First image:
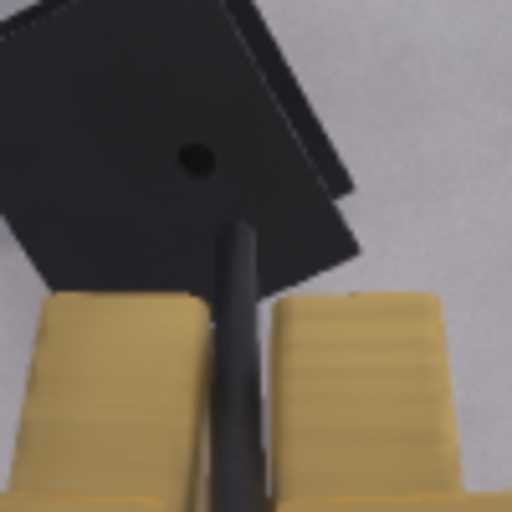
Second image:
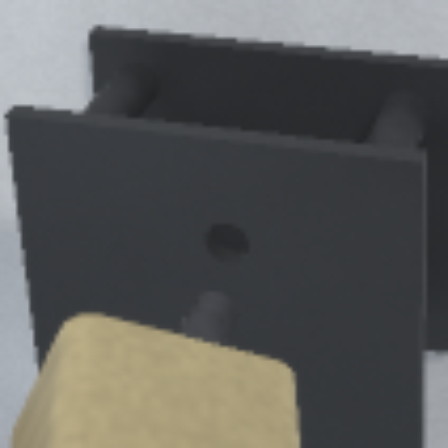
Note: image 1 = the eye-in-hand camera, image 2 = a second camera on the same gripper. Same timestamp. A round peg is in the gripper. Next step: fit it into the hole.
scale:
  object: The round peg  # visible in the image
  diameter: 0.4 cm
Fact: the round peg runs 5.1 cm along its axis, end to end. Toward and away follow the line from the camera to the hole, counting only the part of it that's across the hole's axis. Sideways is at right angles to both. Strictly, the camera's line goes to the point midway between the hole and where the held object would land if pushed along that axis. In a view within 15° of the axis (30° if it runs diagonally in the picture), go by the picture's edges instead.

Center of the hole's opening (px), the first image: [195, 161]
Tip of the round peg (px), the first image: [235, 237]
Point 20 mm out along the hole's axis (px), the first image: [176, 235]
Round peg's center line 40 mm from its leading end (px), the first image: [237, 471]
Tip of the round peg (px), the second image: [215, 311]
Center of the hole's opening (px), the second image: [227, 243]
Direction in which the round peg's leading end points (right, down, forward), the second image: [0.25, -0.34, 0.91]
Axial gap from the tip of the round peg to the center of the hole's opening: 15.5 mm
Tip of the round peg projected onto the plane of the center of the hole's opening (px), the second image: [270, 214]
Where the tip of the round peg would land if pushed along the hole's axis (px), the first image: [244, 180]
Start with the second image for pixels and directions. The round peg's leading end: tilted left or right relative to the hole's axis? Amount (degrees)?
0°
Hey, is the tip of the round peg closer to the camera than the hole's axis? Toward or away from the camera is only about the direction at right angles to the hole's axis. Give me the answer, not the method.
Yes
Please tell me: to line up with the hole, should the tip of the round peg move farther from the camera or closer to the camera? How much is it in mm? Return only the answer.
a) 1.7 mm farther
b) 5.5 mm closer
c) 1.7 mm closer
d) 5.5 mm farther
d
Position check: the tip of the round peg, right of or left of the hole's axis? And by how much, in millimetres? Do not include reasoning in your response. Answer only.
Right, 2.2 mm
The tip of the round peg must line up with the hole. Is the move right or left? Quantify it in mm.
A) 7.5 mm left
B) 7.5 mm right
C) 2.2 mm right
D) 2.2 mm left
D
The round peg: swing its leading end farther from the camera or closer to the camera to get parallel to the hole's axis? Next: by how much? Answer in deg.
Hard to tell from this view: somewhere between 11° closer and 18° farther. A closer look or another angle would help.
